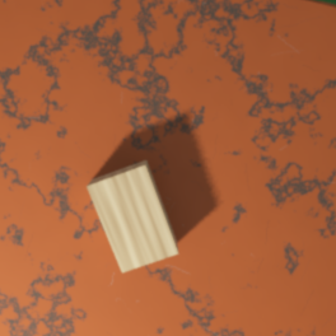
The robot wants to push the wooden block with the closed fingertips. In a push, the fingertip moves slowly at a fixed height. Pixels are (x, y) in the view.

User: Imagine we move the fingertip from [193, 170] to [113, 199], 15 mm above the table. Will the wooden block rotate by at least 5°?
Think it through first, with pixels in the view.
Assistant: In the view, it goes mostly left.
The center of mass is at [134, 216].
The push's line passes above the center of mass.
Pushing left, above the center of mass, turns it counterclockwise.
Answer: Yes
